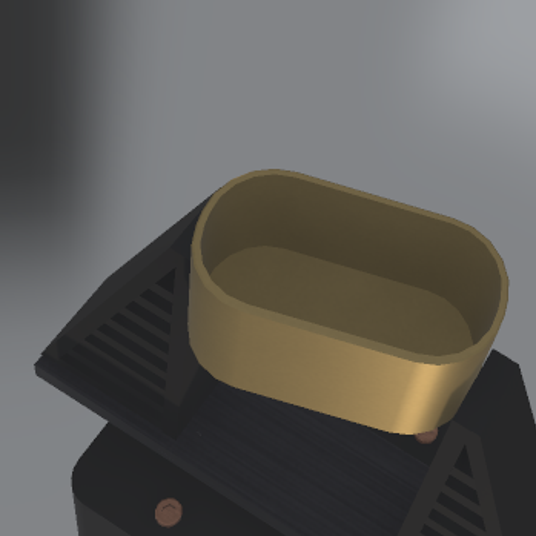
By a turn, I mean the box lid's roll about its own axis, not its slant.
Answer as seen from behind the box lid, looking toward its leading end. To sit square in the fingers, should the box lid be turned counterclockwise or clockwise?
counterclockwise
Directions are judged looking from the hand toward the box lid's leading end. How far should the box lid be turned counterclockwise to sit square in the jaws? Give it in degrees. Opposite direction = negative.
16
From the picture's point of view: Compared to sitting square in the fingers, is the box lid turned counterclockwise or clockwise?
counterclockwise
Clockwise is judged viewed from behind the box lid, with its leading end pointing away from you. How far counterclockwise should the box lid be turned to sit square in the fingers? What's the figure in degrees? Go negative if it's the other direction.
16
